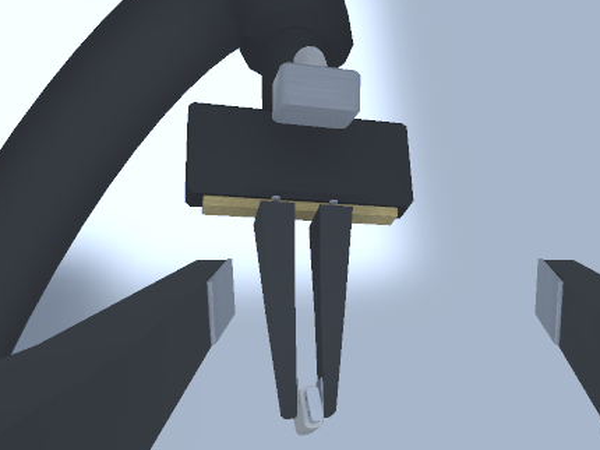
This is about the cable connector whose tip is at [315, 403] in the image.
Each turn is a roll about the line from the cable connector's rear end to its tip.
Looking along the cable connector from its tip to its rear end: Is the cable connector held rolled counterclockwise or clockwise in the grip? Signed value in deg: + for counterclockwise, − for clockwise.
9

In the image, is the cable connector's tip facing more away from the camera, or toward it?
toward
